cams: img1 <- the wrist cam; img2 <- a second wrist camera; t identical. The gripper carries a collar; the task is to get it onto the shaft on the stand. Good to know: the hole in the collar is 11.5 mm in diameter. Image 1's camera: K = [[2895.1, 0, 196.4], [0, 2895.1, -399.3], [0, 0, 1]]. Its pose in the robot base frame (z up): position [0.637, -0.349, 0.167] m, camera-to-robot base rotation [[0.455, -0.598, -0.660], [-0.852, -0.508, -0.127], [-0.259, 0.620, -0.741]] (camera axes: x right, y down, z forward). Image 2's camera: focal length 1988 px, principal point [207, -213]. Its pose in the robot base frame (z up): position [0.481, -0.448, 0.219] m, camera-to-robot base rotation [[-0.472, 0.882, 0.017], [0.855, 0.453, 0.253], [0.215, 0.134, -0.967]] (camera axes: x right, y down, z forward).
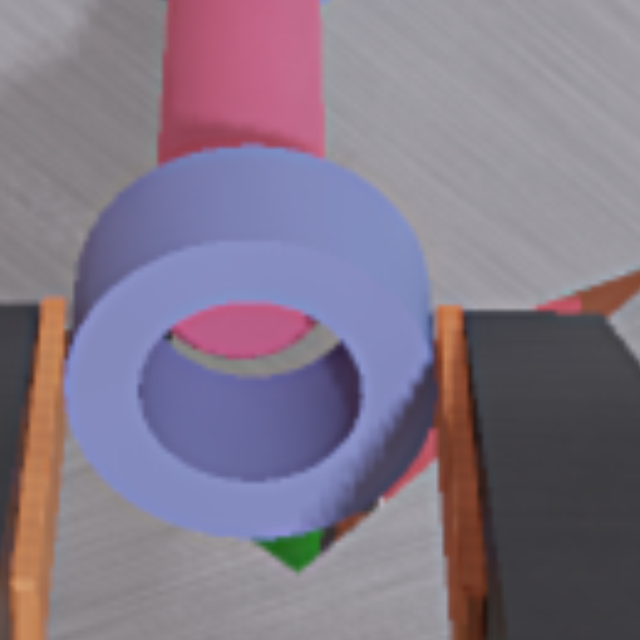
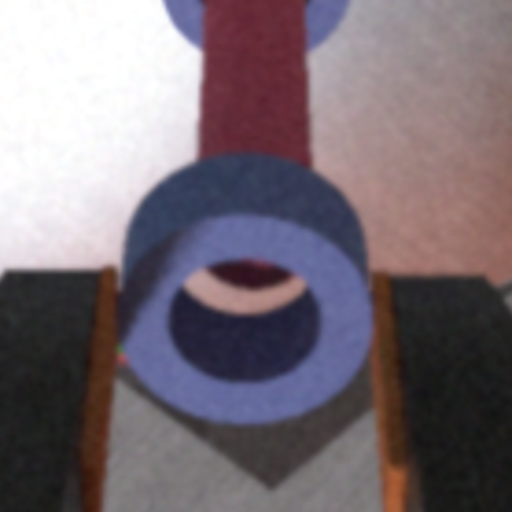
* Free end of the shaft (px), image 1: [239, 296]
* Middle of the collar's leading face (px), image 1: [251, 290]
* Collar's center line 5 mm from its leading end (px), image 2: [244, 293]
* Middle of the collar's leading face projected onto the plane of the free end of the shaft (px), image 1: [252, 288]
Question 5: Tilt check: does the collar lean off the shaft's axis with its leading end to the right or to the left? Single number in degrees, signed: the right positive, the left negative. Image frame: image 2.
0
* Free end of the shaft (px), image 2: [253, 246]
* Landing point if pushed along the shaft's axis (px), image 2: [245, 251]
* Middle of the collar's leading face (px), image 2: [245, 253]
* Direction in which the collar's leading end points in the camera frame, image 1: [0.03, -0.41, 0.91]
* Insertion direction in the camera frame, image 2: [0.02, -0.40, 0.92]
